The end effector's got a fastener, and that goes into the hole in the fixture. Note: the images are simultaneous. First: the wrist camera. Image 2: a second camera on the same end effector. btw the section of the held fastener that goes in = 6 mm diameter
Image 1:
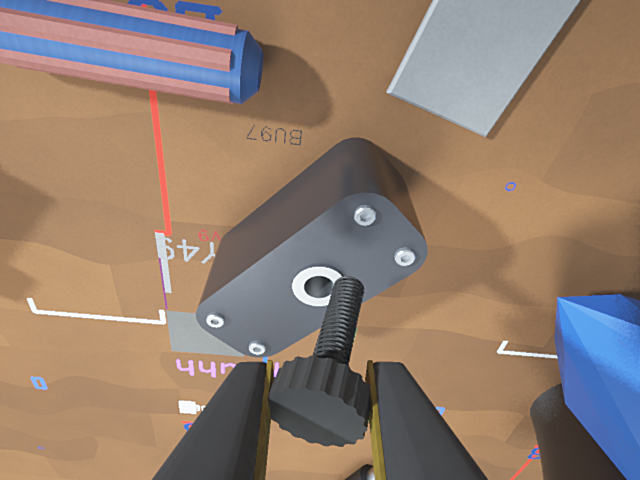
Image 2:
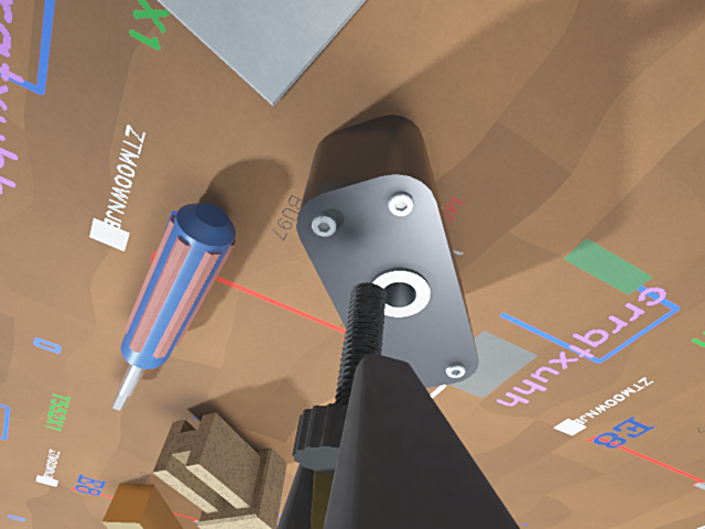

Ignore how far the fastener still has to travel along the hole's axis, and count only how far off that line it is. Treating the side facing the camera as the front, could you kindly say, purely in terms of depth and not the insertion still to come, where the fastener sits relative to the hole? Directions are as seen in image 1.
In front of it
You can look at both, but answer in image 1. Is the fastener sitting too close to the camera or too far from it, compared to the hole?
Too close
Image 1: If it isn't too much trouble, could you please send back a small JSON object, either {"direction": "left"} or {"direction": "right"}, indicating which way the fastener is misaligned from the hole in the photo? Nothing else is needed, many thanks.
{"direction": "right"}
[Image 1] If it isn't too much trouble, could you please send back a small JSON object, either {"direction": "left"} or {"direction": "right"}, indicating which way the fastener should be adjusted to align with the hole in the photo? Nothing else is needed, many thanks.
{"direction": "left"}
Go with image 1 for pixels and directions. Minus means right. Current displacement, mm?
-6.2 mm
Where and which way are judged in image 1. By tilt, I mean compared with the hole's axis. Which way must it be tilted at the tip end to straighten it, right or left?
left
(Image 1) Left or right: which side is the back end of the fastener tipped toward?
Left
